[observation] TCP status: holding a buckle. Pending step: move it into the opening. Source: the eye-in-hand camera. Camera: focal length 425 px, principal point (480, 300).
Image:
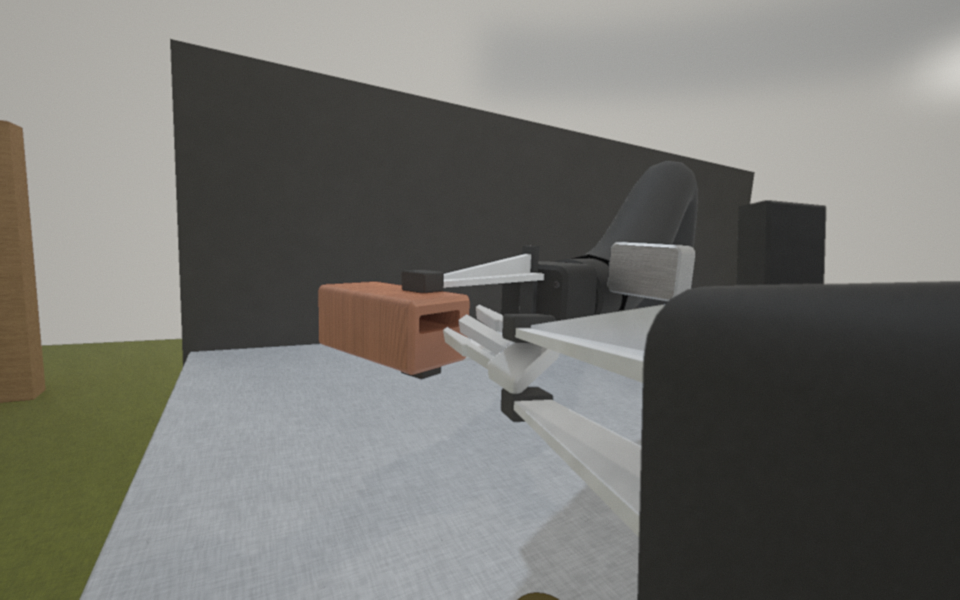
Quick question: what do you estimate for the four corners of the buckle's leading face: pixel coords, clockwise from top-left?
(443, 330), (479, 304), (480, 316), (445, 342)

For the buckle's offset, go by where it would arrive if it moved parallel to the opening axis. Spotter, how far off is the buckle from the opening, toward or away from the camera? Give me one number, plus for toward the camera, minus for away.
-4.4 mm

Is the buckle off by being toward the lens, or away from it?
Away from the lens, 4.4 mm.

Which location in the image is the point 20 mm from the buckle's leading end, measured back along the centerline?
(493, 341)

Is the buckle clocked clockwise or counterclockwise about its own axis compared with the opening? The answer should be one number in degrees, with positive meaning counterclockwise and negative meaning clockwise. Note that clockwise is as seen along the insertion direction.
27

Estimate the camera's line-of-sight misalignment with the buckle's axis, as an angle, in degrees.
54

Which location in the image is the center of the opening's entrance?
(440, 321)

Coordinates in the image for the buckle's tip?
(462, 323)

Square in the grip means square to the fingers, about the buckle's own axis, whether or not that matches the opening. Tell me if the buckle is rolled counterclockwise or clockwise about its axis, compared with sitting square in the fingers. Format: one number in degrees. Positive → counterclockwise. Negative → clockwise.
32

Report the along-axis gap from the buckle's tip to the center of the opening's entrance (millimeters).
10.4

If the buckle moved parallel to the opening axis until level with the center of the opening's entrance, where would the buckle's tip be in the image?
(447, 320)

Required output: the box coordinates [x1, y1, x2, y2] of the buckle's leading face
[443, 304, 480, 342]

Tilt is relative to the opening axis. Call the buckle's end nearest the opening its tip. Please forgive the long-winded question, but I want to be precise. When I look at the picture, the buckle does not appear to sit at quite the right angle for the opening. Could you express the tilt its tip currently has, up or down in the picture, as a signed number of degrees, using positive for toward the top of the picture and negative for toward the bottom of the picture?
+15°
